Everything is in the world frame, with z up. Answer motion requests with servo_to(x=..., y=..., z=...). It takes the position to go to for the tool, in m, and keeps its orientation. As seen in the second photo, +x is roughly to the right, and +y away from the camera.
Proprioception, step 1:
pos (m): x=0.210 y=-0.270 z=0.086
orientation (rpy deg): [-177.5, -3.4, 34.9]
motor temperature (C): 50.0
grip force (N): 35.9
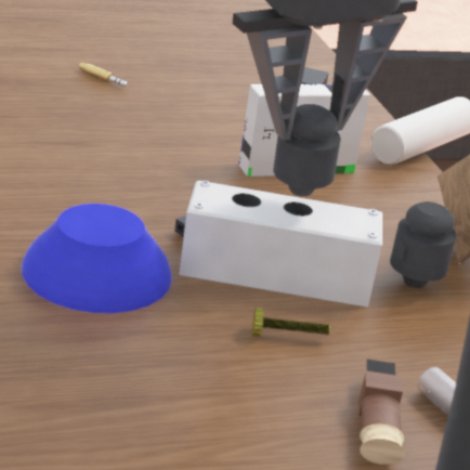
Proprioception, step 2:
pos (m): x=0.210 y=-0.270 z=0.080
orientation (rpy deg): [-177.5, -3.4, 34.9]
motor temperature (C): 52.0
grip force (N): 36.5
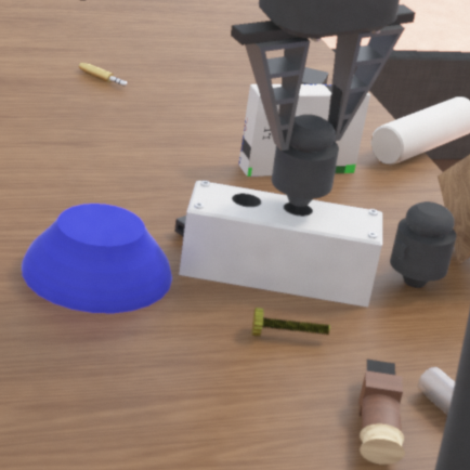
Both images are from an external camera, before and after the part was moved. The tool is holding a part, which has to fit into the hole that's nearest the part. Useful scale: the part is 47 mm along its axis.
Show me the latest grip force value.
36.5 N
